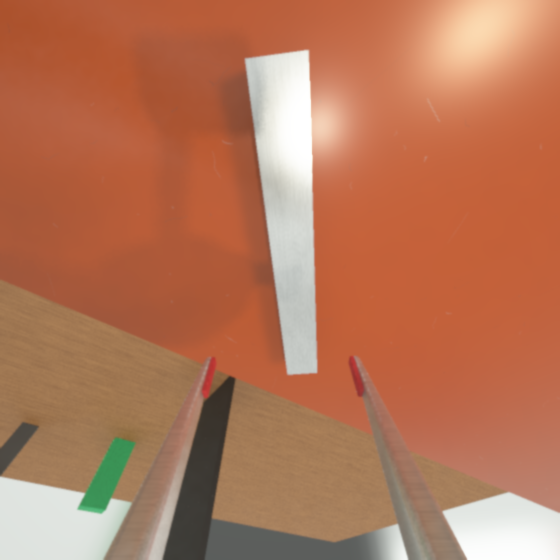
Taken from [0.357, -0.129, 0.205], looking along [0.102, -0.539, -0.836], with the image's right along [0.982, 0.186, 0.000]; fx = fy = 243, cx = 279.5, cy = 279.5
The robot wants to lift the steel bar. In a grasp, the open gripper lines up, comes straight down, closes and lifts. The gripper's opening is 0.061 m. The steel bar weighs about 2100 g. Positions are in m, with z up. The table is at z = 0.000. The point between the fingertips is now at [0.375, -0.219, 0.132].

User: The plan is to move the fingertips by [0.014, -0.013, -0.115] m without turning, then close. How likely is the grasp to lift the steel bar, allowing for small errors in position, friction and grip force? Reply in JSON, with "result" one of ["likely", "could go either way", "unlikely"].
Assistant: {"result": "could go either way"}
